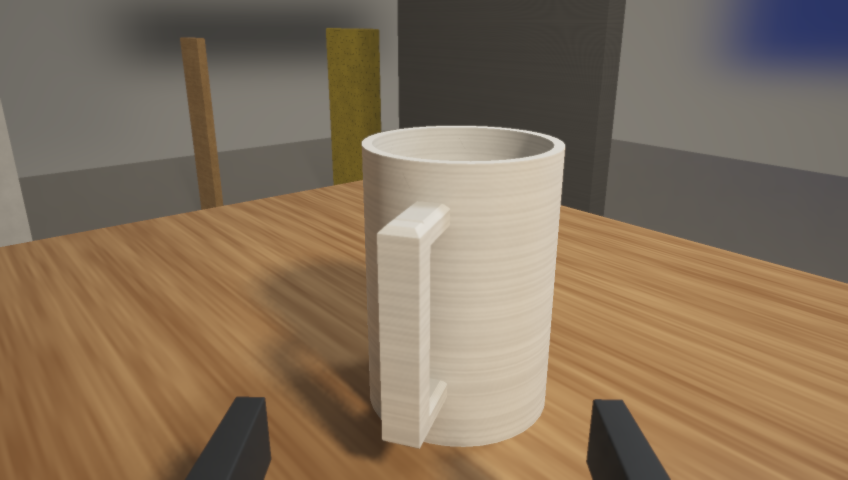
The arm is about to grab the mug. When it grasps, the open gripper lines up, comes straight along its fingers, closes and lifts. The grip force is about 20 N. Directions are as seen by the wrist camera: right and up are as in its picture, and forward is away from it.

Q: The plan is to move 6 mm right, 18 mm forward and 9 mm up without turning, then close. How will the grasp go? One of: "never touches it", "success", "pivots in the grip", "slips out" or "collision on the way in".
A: never touches it
